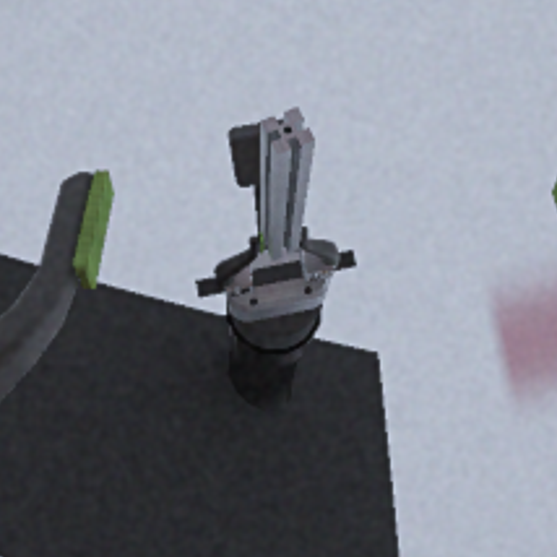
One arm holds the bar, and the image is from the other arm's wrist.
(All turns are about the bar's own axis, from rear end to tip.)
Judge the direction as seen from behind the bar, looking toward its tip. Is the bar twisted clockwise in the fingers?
yes
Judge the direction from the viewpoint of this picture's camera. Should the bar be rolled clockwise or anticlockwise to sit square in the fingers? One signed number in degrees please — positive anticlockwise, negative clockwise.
-12
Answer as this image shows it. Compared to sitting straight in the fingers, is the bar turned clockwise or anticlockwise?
anticlockwise
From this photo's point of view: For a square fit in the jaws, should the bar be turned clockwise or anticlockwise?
clockwise
